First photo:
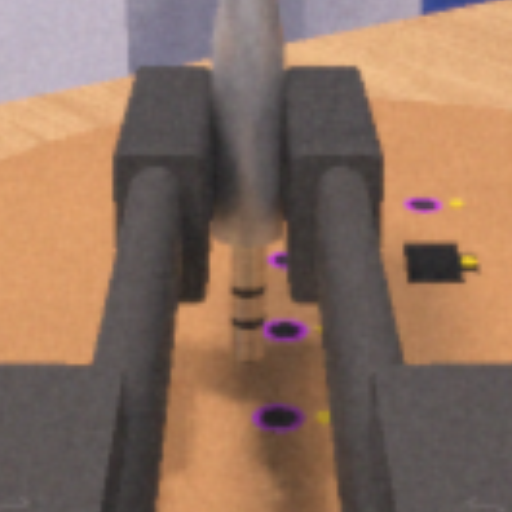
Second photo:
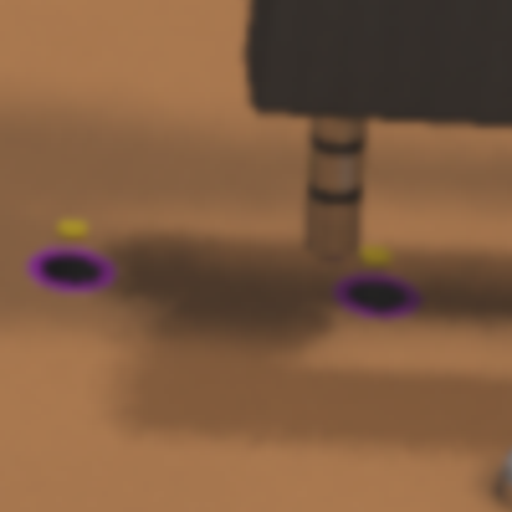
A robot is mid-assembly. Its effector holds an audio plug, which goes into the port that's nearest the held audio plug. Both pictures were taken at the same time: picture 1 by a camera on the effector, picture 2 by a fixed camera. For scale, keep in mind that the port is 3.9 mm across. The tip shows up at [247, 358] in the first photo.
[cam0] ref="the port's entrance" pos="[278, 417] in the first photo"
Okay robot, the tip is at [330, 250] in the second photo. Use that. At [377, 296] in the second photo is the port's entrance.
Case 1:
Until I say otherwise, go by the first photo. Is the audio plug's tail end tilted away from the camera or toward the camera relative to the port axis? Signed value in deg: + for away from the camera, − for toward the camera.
3
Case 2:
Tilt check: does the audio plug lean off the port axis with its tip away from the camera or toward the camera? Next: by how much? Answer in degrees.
3° toward
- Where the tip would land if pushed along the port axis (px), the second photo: [322, 319]
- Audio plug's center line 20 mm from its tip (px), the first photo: [248, 177]
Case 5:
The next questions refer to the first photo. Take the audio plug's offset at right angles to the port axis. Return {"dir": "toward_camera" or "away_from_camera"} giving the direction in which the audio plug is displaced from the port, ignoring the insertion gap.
{"dir": "away_from_camera"}
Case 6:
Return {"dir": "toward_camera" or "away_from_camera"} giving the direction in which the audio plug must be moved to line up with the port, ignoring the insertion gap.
{"dir": "toward_camera"}
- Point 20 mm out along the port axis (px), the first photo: [280, 244]
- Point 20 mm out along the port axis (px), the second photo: [414, 18]
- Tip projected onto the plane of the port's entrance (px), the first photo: [247, 399]
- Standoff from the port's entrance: 5.1 mm
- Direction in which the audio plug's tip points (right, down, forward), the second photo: [0.02, 0.86, 0.51]
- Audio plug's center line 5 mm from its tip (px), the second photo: [335, 180]
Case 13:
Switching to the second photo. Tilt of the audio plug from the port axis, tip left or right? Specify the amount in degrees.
3° right
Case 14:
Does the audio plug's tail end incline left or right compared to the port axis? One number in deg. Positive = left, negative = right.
3
